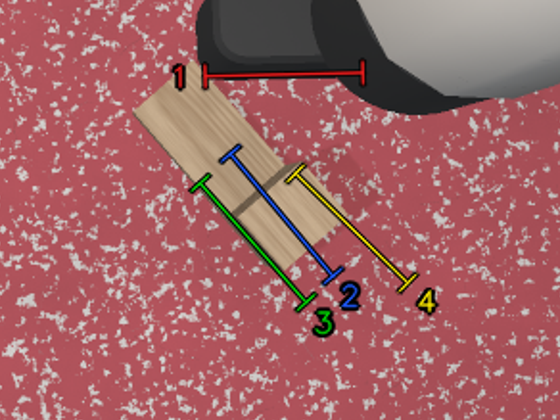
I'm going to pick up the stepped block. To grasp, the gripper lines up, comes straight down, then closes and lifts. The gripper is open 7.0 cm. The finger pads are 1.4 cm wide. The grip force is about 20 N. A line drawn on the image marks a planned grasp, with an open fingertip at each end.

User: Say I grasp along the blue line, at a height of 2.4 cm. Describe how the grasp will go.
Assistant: It's held firmly, and lifts cleanly.
